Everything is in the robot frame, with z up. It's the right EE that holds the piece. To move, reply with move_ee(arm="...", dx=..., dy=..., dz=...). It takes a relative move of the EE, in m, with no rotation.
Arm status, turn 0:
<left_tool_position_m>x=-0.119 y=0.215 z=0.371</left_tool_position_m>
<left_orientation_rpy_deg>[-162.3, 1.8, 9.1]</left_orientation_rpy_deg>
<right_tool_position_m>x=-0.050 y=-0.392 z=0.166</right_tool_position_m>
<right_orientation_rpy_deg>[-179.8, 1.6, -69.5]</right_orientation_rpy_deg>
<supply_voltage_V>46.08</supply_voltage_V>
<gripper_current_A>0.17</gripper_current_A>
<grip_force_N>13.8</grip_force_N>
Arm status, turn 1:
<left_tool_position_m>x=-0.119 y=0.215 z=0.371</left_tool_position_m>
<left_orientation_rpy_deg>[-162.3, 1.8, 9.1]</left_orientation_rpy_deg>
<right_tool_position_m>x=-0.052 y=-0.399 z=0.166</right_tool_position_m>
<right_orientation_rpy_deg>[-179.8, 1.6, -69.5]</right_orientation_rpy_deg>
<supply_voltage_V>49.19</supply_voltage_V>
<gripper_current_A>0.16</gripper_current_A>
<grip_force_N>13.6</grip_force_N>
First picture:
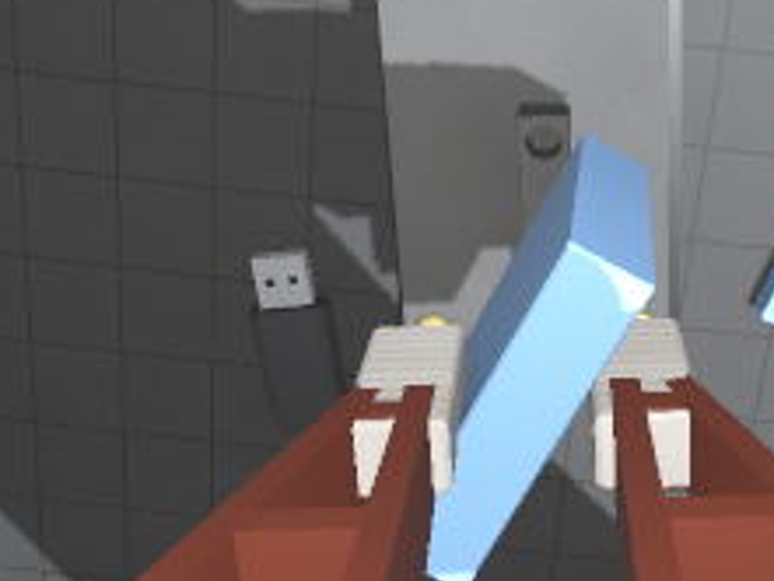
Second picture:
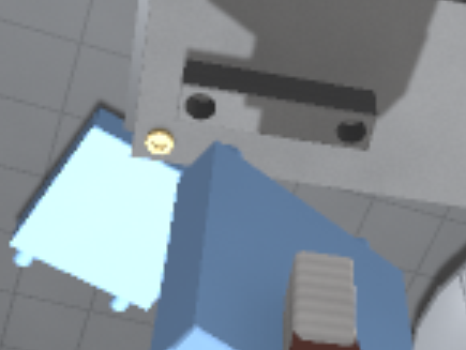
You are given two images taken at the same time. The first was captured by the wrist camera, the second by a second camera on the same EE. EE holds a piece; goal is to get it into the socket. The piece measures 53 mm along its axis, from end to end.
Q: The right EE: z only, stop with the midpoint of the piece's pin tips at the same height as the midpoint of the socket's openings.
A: move_ee(arm="right", dx=0.000, dy=0.000, dz=-0.026)
